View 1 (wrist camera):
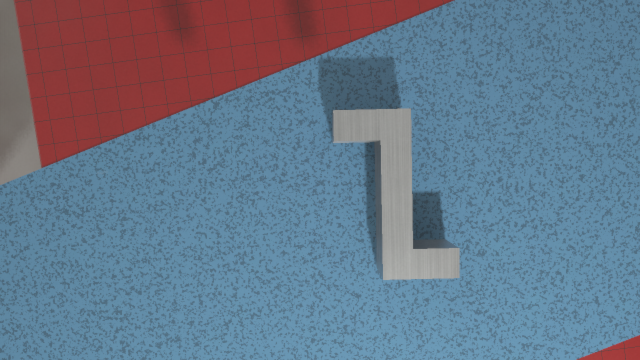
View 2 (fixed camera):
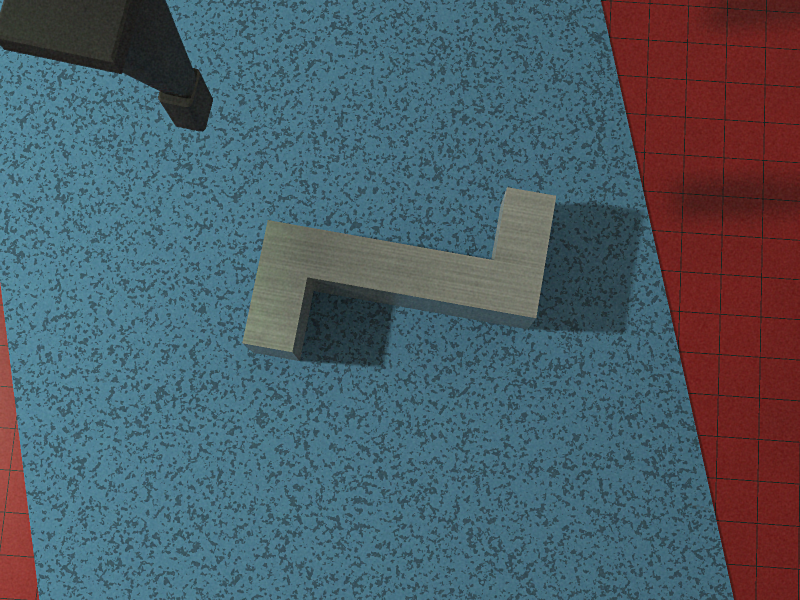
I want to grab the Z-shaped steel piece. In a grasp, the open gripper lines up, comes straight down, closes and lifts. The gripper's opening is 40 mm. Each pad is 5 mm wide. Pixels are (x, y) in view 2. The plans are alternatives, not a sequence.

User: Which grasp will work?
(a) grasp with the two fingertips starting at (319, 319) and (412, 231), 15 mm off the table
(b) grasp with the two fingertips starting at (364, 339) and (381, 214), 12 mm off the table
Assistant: (b)

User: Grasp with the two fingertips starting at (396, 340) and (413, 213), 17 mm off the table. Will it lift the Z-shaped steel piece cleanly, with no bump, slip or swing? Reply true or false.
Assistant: true

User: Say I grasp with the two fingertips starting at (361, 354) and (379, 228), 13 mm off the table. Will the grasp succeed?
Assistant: Yes.

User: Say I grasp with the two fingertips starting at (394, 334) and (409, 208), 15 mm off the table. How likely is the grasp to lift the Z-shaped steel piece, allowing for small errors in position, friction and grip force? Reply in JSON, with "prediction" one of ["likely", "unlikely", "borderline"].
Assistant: {"prediction": "likely"}

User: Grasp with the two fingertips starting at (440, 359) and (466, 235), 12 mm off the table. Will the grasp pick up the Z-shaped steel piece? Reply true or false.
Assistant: true

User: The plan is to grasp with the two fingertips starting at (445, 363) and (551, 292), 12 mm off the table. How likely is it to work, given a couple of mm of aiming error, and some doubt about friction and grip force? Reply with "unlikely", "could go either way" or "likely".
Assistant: unlikely

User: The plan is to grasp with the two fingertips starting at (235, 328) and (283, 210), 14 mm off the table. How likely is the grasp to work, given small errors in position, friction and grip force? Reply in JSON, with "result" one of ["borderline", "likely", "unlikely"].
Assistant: {"result": "unlikely"}

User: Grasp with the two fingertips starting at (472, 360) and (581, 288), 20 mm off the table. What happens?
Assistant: It slips out as the fingers close.

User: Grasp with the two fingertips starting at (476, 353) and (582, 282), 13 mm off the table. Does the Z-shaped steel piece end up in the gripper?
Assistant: No

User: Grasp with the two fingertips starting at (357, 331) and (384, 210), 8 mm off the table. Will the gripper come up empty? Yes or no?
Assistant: No
